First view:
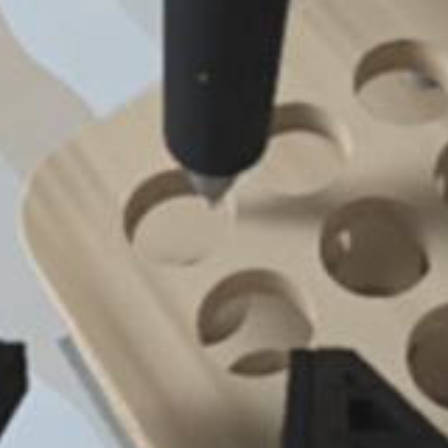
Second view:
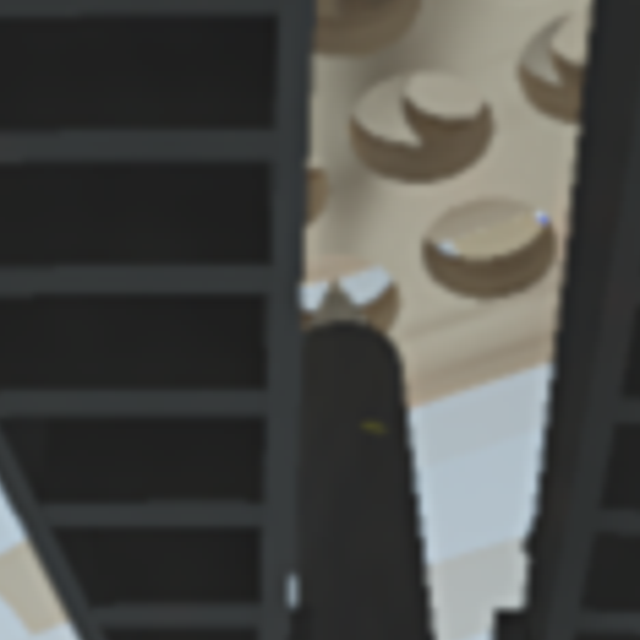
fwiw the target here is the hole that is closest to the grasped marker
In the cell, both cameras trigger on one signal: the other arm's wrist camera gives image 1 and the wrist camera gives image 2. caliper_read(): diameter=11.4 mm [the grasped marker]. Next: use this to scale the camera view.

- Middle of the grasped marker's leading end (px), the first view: (211, 205)
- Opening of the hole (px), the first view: (178, 216)
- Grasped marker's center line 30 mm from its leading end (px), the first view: (223, 41)
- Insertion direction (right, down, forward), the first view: [0.06, 0.45, 0.89]
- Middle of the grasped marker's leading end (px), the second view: (335, 284)
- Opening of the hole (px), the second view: (333, 305)
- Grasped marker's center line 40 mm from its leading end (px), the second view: (357, 537)
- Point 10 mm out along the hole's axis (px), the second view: (338, 372)
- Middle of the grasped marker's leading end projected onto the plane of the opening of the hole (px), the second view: (334, 275)
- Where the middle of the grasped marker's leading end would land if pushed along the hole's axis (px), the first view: (212, 211)

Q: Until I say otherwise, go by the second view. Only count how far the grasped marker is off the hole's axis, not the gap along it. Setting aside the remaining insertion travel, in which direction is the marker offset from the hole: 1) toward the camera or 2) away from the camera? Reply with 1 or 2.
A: 1

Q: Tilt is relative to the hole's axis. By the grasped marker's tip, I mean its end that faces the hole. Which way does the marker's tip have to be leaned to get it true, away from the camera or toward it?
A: Toward
